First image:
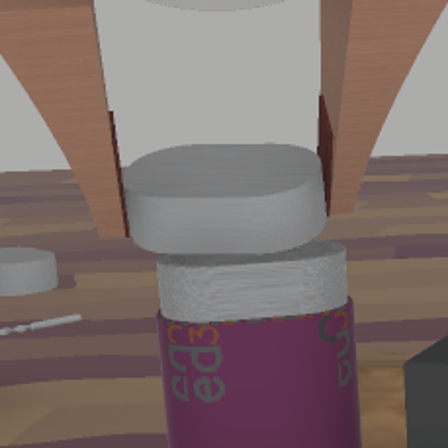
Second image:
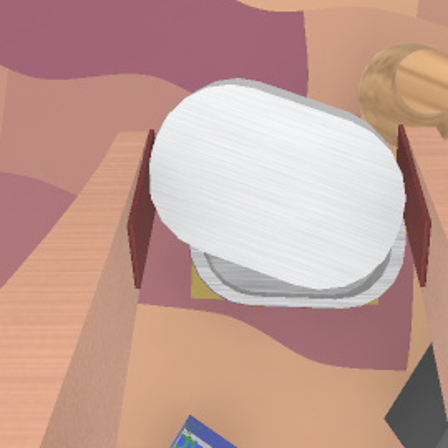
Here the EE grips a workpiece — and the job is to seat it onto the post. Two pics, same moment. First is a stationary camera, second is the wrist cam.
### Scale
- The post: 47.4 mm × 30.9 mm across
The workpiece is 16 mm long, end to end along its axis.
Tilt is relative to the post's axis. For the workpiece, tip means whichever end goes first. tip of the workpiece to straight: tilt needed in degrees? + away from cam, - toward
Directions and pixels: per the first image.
-16°
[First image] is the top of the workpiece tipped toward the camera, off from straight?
yes
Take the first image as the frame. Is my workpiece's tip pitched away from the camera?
Yes.
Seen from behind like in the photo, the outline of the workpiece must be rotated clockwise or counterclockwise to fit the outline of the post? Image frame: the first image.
counterclockwise
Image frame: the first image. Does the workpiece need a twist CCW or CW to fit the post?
It needs an 18° twist CCW.
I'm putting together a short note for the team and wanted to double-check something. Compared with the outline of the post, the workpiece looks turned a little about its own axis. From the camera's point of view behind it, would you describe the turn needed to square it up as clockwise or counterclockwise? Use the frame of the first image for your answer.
Counterclockwise
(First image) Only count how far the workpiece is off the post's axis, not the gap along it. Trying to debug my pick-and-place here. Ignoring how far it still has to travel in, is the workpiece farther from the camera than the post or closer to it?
Farther
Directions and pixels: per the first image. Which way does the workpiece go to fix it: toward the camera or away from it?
Toward the camera, 13 mm.
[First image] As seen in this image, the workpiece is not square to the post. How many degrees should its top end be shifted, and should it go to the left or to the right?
3 degrees, to the right
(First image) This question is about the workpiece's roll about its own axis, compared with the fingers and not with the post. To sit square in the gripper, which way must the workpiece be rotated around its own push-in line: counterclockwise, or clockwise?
It must be rotated counterclockwise, by 20 degrees.
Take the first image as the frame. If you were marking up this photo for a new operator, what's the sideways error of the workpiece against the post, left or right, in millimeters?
Left, 5 mm
